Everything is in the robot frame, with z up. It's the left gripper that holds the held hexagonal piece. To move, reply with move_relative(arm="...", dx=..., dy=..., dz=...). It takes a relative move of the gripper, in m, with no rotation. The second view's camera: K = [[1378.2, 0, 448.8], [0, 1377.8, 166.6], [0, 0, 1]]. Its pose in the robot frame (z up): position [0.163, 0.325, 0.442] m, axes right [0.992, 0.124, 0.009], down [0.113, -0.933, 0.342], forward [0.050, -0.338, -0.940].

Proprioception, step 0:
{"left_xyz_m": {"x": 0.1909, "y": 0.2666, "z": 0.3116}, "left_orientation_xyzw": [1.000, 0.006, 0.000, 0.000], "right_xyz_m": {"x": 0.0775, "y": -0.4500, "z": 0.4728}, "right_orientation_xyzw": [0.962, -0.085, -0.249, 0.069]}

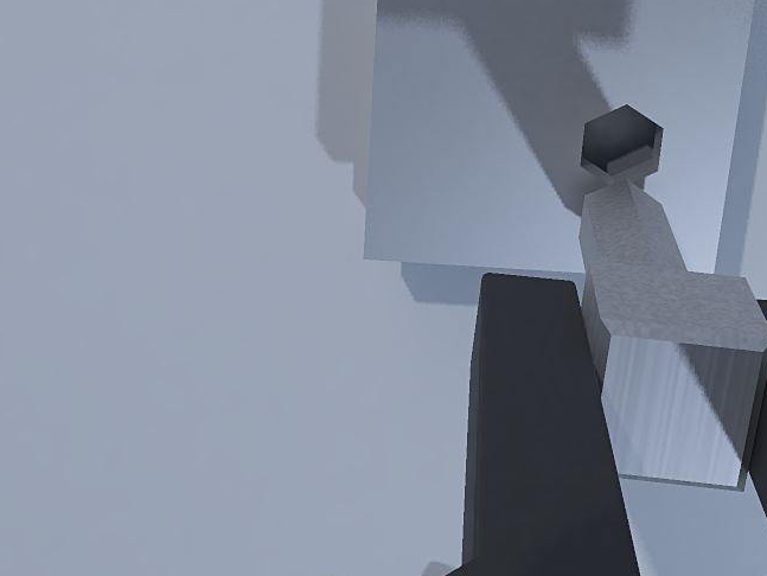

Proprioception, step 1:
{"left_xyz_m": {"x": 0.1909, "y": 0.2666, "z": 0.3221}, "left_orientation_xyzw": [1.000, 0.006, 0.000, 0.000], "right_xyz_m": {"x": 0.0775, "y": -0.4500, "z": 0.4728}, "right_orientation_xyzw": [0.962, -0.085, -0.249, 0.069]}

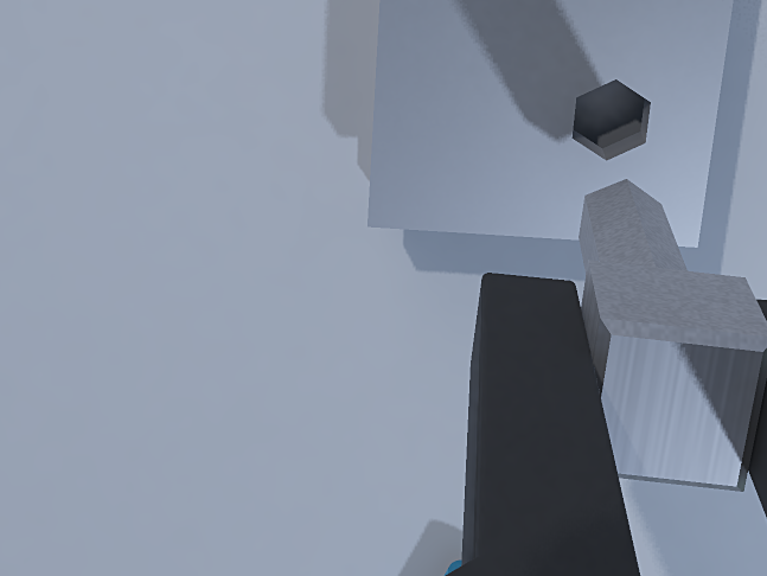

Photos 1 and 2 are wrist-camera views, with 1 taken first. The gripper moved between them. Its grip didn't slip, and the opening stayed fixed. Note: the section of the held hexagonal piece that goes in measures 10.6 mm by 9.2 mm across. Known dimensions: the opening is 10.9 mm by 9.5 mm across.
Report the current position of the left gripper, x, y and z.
{"x": 0.1909, "y": 0.2666, "z": 0.3221}

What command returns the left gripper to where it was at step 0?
move_relative(arm="left", dx=0.0000, dy=0.0000, dz=-0.0105)

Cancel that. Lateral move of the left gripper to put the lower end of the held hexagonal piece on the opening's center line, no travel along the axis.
move_relative(arm="left", dx=-0.0007, dy=0.0081, dz=0.0000)
